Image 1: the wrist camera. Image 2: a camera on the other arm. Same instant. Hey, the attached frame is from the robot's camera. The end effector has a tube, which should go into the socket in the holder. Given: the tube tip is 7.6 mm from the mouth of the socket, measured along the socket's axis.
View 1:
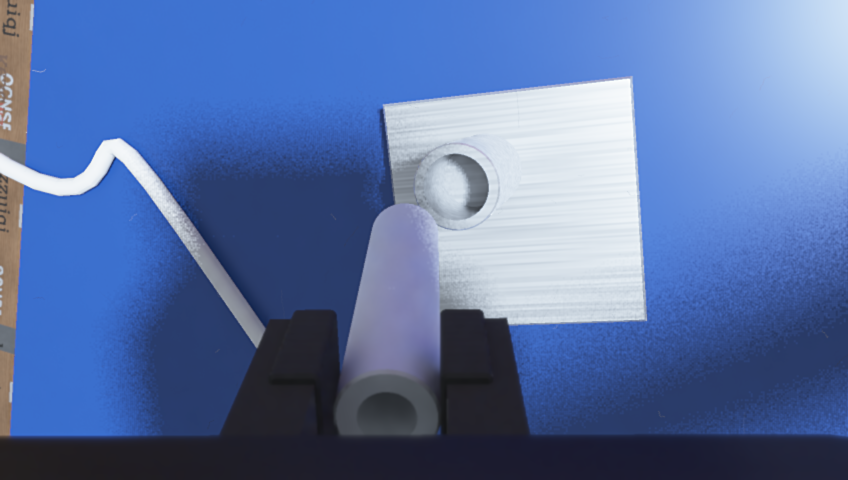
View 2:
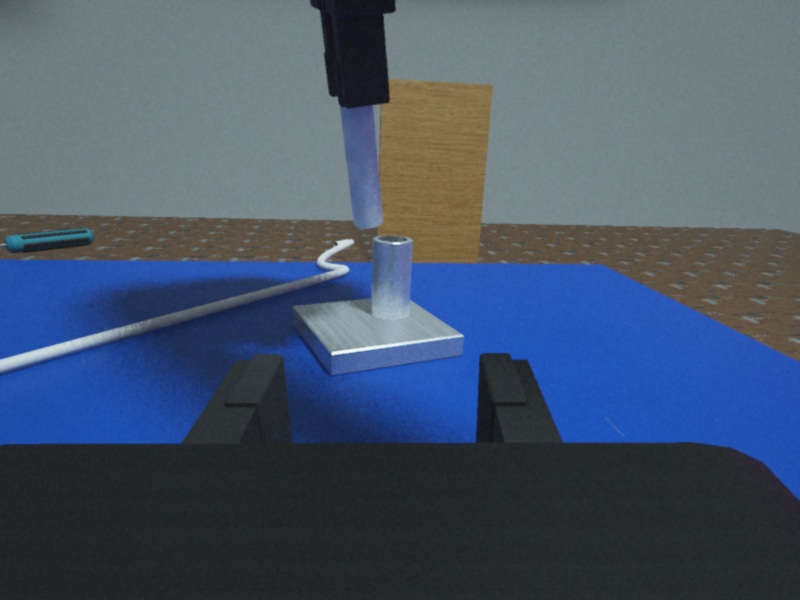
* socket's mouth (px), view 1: [455, 187]
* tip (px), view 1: [405, 235]
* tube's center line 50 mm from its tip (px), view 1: [395, 334]
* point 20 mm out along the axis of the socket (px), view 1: [436, 198]
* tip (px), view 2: [368, 222]
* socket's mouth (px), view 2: [392, 239]
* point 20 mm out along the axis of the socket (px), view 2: [394, 202]
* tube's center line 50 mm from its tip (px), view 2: [359, 130]
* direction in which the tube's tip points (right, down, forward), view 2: [0.05, 0.83, 0.56]
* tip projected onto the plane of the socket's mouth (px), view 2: [368, 235]
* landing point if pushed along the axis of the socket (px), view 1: [413, 229]

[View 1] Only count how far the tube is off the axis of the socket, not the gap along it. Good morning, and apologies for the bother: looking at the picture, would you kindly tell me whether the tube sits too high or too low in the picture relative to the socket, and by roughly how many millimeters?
Too low, by 11 mm

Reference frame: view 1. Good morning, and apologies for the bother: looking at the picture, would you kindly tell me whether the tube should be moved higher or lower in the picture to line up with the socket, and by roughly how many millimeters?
Higher, by 11 mm

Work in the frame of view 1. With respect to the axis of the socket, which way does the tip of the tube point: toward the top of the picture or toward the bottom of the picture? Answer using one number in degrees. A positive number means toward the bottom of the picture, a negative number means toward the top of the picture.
-10

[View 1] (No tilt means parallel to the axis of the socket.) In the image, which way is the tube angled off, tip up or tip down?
Tip up

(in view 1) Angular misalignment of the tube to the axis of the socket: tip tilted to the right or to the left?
left

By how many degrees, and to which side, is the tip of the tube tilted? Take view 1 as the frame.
13° to the left
